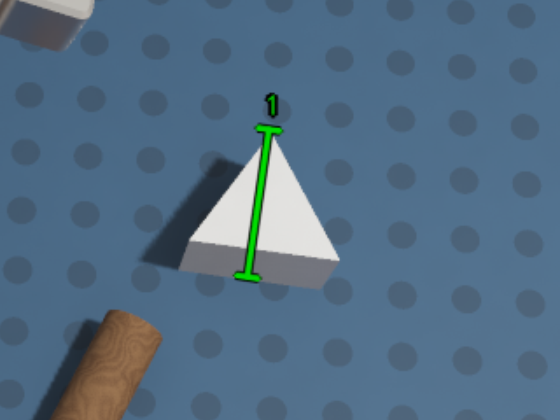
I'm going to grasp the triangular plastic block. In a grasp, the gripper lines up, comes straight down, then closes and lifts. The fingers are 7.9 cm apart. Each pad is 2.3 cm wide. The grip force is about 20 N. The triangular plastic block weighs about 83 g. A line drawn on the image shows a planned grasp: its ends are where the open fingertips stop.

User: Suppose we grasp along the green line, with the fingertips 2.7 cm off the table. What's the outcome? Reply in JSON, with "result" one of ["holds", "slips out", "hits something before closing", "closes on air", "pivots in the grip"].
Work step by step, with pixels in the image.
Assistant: Open fingertips: [247, 276] and [268, 129]
Way in: clear.
The fingers overlap it by 1.5 cm from their tips.
Width at the pads: 6.0 cm
Once gripped, the pads press on it head-on.
Weight: about 83 g
Center of mass: [258, 227], 1.0 cm horizontally from the middle of where it's gripped
The pads can hold that.
Answer: {"result": "holds"}
